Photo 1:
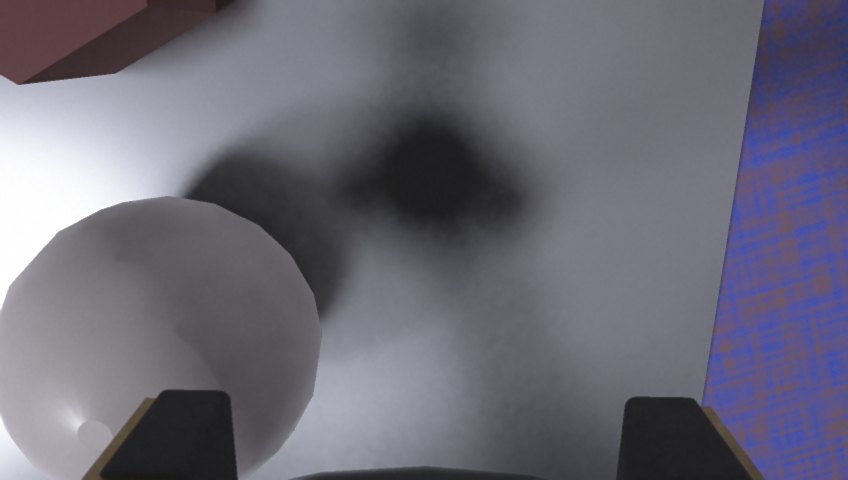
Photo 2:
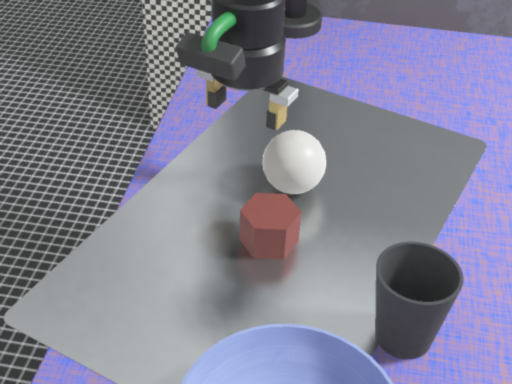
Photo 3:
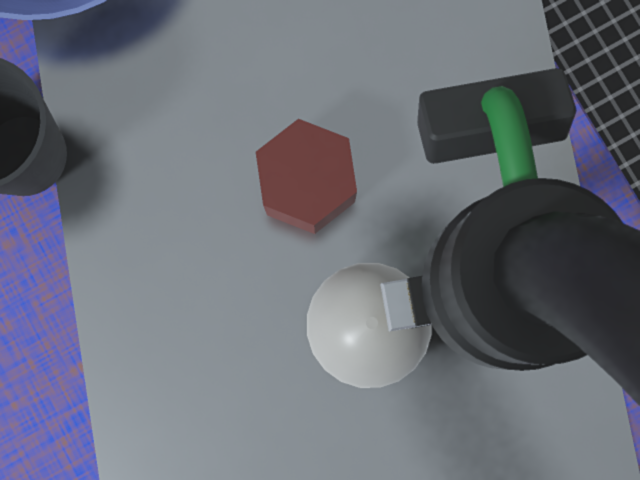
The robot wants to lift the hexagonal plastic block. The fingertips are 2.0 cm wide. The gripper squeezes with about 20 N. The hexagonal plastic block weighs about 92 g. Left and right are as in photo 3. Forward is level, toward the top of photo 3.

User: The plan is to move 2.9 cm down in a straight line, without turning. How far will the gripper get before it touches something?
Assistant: About 1.6 cm
